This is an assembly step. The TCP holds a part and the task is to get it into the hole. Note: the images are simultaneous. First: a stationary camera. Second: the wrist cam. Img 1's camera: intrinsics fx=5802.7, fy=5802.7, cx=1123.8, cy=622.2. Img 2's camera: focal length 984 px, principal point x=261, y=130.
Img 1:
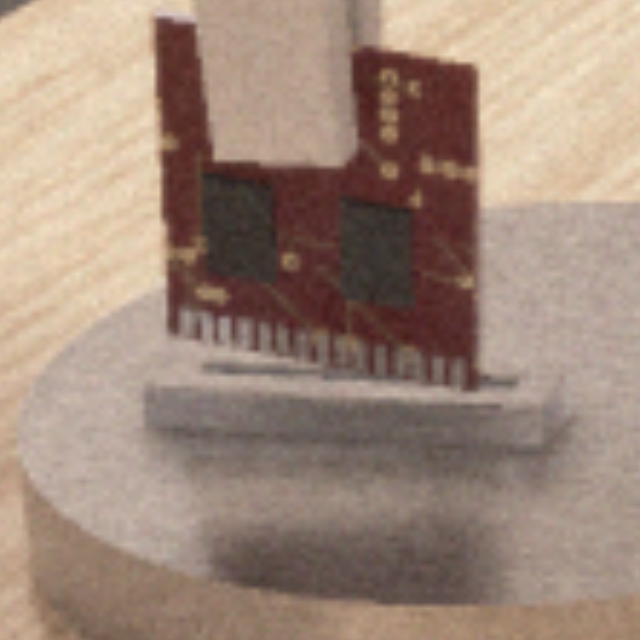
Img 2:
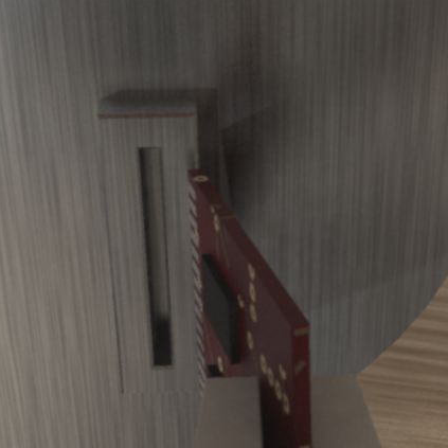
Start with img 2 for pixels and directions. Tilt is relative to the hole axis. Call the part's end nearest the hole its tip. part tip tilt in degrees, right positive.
-14

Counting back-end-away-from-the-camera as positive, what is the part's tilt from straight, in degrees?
-10 degrees

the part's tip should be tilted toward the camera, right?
yes

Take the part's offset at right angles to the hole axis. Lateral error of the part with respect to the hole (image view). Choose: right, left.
Right

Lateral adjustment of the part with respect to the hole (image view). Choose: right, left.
Left

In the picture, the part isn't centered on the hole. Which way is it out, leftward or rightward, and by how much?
Rightward, 5.7 mm

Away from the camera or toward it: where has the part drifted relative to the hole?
Away from it

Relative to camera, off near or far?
Far
